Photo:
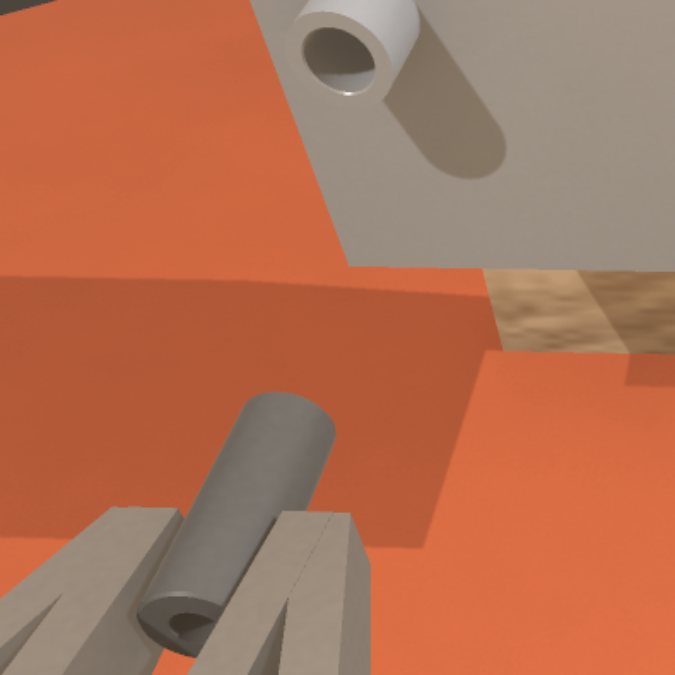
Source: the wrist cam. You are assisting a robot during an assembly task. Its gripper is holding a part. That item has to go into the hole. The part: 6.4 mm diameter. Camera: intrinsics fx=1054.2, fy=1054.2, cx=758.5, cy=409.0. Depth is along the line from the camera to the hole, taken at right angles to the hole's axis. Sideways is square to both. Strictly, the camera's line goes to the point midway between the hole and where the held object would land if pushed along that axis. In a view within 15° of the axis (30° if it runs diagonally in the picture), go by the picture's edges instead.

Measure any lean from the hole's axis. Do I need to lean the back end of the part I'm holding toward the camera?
No.
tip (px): [288, 426]
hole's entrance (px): [339, 61]
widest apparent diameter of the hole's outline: 78 px
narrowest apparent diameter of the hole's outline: 56 px
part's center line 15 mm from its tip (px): [210, 596]
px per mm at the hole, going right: 11.4
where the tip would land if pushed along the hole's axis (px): [446, 91]
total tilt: 6°
